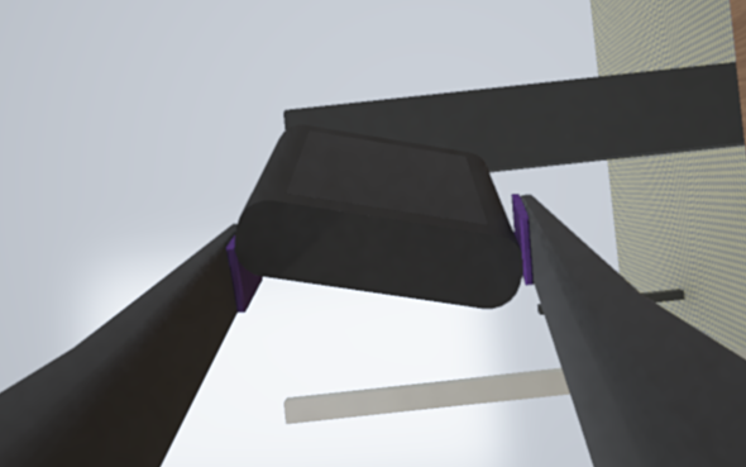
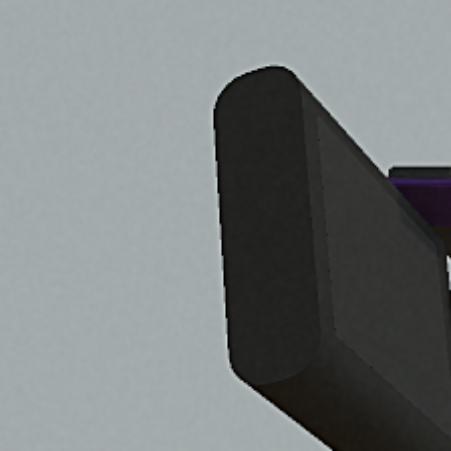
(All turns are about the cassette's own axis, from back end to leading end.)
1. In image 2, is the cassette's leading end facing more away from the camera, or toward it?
Toward
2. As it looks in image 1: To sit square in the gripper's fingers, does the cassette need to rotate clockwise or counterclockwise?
Counterclockwise
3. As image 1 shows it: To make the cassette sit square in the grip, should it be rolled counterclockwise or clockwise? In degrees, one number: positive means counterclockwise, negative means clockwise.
16
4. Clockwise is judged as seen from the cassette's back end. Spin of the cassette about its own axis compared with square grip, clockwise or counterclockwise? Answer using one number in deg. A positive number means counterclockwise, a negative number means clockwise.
-16
